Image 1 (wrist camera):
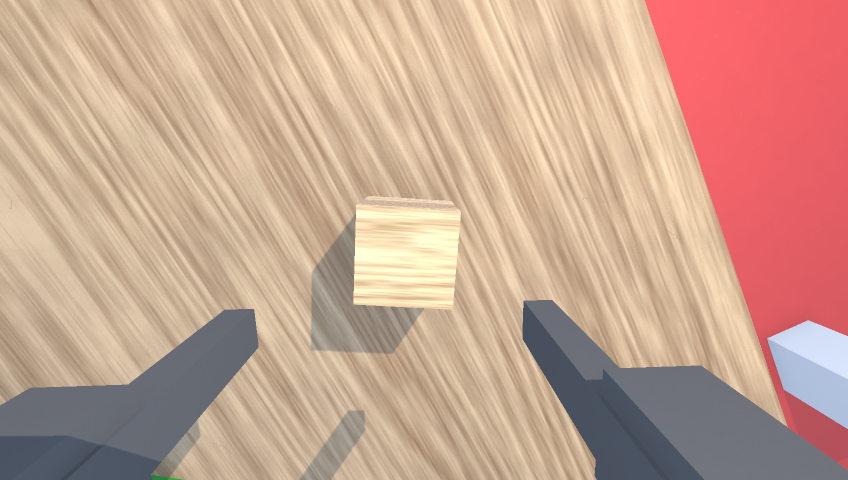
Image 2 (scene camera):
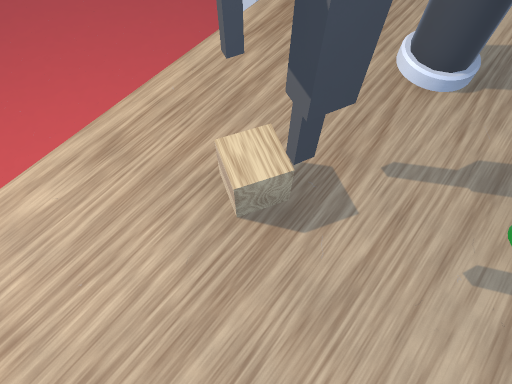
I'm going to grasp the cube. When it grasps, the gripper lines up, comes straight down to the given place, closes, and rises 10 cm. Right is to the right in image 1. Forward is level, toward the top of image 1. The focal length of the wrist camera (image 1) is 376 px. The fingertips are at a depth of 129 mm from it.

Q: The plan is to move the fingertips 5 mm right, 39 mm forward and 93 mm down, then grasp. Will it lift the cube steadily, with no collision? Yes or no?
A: No

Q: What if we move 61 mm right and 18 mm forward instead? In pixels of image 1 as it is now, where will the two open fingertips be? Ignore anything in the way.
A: (437, 276) and (706, 268)

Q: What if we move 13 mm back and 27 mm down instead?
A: (286, 330) and (503, 323)
